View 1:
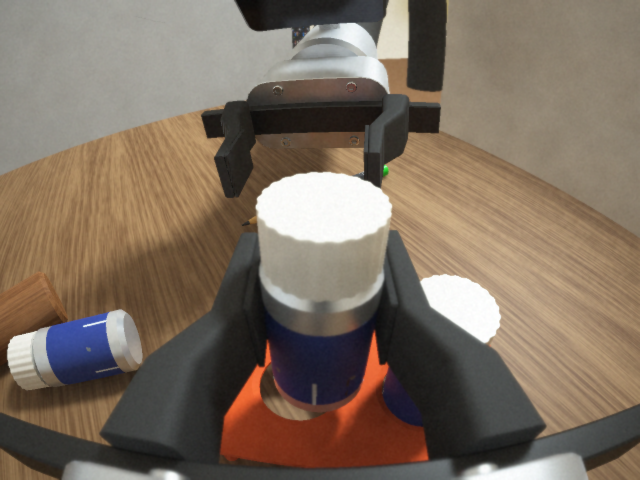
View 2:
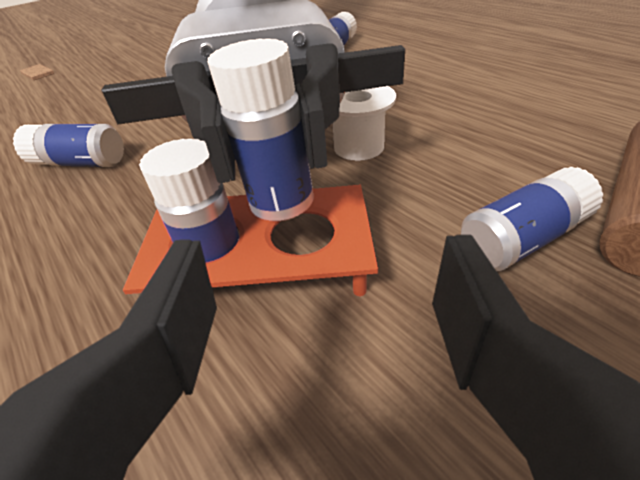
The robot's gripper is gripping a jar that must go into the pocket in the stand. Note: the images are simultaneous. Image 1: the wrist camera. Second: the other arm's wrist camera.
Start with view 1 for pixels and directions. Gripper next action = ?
Swing the jar's top 2° left, pivoting on its leading end. Shift the jar 5.2 mm left and 4.9 mm farther from the camera. Then push it straight in.
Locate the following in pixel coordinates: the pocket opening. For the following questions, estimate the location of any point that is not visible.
(300, 381)
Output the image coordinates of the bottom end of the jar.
(318, 376)
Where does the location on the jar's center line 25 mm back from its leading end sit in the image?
(320, 315)
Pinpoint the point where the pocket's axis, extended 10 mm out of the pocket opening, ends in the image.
(298, 363)
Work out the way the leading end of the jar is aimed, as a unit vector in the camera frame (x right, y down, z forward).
[-0.02, 0.80, 0.59]
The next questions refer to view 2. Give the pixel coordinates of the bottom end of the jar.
(282, 203)
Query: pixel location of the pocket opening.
(302, 229)
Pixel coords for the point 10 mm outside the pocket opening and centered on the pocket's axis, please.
(299, 209)
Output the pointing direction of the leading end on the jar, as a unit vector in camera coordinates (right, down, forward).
[0.11, 0.71, 0.69]
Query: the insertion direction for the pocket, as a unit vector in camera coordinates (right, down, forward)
[0.07, 0.72, 0.69]
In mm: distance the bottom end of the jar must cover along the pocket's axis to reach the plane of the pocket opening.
10.1 mm
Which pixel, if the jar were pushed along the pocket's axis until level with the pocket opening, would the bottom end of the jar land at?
(286, 224)
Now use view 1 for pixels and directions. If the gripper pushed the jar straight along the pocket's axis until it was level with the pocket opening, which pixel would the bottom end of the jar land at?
(319, 394)
